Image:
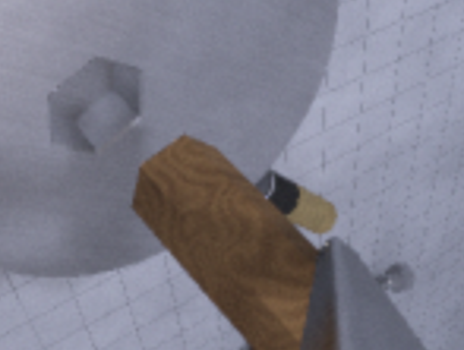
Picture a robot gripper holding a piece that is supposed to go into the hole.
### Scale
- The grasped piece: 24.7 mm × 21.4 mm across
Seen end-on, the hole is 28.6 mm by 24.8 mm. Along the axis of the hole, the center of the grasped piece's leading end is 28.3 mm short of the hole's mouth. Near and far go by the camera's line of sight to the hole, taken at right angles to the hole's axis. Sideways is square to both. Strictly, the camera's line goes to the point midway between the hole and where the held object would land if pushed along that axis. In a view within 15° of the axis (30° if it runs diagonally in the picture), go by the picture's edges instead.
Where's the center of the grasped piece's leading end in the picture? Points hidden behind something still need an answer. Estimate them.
(171, 174)

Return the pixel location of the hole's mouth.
(97, 107)

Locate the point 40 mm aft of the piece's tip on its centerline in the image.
(278, 289)

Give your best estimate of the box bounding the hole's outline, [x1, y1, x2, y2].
[51, 60, 140, 151]

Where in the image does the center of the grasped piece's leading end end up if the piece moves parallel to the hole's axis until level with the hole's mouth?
(118, 113)

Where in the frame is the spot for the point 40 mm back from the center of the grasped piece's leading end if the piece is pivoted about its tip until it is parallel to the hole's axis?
(270, 285)

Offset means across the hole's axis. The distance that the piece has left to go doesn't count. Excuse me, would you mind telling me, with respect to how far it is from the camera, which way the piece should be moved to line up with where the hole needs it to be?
Nearer the camera

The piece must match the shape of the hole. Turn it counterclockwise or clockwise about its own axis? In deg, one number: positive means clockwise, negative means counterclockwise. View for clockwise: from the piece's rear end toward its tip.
-8

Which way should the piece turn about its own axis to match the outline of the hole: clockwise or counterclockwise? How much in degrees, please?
Counterclockwise, 8°

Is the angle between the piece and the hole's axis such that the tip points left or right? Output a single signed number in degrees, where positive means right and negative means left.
-1

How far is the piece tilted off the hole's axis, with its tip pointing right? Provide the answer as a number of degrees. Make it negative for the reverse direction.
-1

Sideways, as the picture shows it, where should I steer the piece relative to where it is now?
Further left

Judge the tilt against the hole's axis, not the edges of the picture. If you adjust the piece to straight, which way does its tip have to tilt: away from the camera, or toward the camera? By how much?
Away from the camera, 6 degrees
